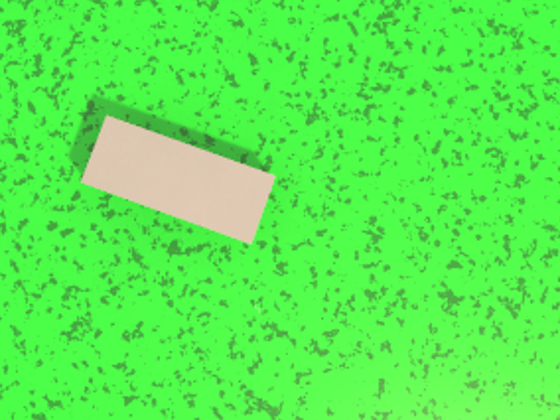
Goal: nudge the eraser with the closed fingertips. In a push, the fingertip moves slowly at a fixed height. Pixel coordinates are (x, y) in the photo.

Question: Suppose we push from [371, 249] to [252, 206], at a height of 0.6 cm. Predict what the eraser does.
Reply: It slides along with almost no turn.
